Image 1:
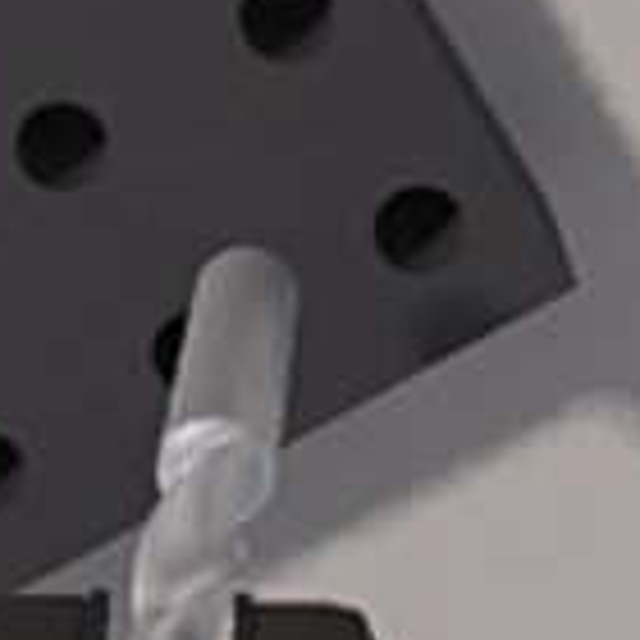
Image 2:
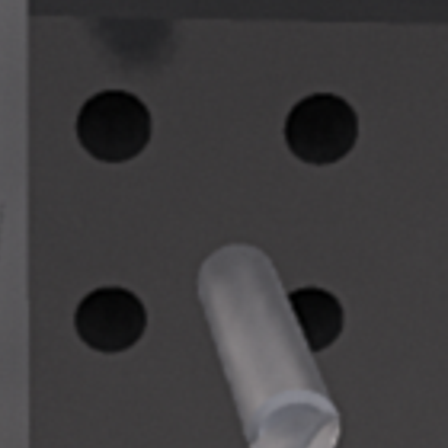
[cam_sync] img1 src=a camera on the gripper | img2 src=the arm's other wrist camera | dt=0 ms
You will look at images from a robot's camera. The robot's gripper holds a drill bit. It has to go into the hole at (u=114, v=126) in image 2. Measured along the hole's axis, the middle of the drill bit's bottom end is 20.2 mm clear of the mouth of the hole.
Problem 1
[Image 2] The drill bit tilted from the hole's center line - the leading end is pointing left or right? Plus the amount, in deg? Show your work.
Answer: Leading end at [235, 277]
30 mm back along its center line: [286, 411]
If it were straight, that would be at [268, 396]
The difference has a component of 15.0 px right
At about 10.84 px/mm, that's 15.0 / 10.84 = 1.4 mm
Its back end leans asin(1.4 / 30) = 3° that way, so its leading end points left
So: Left, 3°
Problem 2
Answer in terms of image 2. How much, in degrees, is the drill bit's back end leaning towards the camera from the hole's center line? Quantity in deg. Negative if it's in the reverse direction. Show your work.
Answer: If it were straight, the drill bit would be seen about 22° from end-on
It's seen about 26° from end-on
Its back end leans 26 - 22 = 4° farther from the camera, so its leading end points closer to the camera
So: -4
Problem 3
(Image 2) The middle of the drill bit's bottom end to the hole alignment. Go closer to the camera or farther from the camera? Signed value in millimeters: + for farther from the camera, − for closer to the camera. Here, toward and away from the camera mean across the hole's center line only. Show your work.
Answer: Image 2: leading end at [235, 277], hole at [114, 126]
Image 1: leading end at [247, 290], hole at [419, 230]
Let g be the gap along the axis, d the offset away from image 2's camera, and s the offset to the right in image 2
s ≈ 9.7 mm
In image 2 it looks 17.6 mm out along the axis: 0.29 g + 0.95 d - 0.08 s = 17.6
In image 1 it looks 2.2 mm out along the axis: 0.38 g - 0.78 d + 0.49 s = 2.2
Solving: g = 20.3 mm, d = 13.2 mm
So: -13.2
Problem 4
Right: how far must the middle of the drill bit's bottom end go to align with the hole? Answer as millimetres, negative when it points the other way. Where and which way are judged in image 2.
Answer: -9.7
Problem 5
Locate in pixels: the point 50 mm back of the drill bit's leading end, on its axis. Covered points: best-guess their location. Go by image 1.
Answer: [196, 586]
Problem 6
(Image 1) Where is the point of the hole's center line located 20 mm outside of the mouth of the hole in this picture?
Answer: [437, 319]
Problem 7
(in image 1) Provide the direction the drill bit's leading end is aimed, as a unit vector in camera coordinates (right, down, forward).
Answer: [0.07, -0.26, 0.96]
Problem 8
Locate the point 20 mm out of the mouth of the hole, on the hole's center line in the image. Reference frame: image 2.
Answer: [121, 181]
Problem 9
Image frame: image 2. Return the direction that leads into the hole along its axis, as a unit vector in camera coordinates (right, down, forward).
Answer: [-0.09, -0.40, 0.91]
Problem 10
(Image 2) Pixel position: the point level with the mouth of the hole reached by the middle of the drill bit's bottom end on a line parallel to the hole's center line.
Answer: [218, 215]
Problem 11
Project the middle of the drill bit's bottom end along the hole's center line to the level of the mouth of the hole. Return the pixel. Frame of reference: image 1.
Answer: [245, 202]
